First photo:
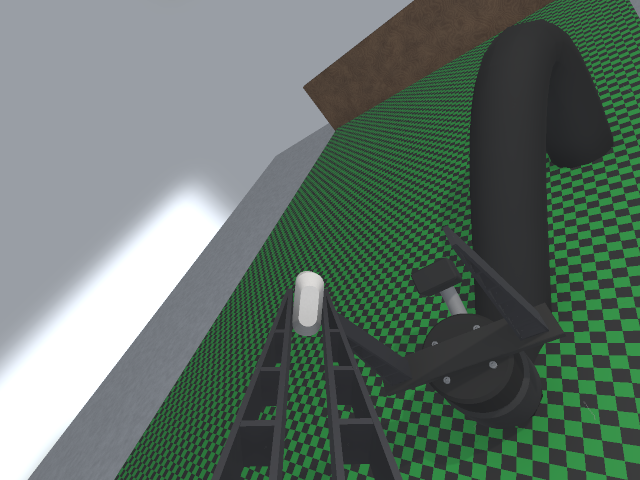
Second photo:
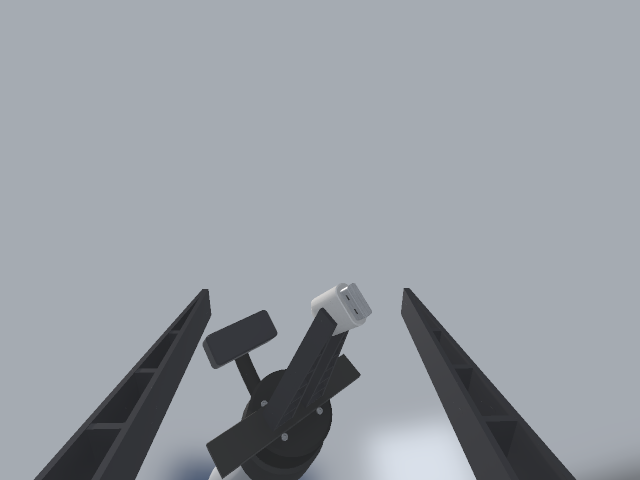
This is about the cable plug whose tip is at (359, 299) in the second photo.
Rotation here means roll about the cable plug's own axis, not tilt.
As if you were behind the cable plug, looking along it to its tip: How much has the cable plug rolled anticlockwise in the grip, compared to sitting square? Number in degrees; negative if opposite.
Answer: -5

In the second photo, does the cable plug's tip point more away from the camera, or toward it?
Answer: Toward
